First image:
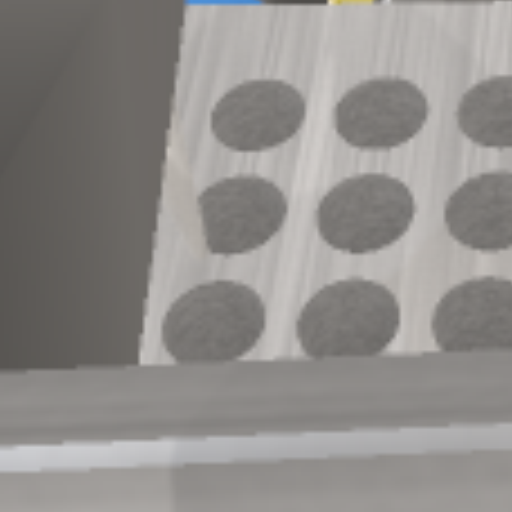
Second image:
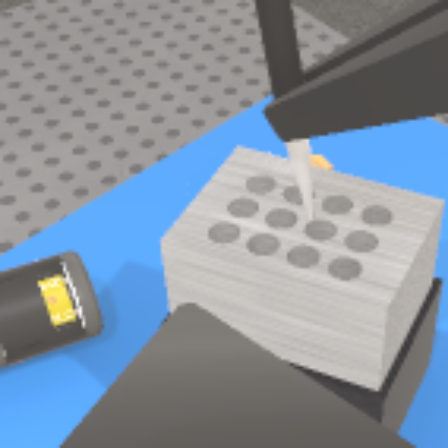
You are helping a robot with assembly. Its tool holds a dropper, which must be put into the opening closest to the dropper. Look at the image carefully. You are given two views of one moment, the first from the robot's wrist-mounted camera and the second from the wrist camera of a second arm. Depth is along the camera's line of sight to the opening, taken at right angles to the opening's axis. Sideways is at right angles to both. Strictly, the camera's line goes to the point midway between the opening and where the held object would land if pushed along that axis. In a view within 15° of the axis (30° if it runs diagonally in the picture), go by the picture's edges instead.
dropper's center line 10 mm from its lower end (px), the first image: [175, 185]
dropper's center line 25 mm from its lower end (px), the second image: [299, 153]
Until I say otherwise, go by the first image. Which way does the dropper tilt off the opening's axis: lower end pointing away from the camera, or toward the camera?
toward
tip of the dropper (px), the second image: [310, 218]
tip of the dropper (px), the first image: [201, 254]
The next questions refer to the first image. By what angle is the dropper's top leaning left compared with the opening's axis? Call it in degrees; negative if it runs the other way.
+0.3
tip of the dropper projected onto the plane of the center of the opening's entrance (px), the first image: [230, 335]
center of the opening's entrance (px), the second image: [303, 256]
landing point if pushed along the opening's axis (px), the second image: [310, 253]
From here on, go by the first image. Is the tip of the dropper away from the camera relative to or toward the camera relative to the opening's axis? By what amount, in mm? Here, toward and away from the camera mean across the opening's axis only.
2 mm toward
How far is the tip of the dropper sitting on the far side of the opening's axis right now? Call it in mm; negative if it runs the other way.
-2
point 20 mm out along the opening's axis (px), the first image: [172, 213]
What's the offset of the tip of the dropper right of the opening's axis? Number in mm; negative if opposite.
+1
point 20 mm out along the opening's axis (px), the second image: [304, 207]
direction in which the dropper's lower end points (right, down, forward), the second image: [0.15, 0.67, 0.72]
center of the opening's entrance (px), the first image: [213, 323]
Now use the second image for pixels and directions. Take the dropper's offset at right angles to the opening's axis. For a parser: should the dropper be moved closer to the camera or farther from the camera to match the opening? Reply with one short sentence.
It should be moved closer to the camera.
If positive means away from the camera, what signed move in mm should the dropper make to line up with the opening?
-1 mm
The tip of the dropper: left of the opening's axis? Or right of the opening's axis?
right
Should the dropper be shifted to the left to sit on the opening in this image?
Yes
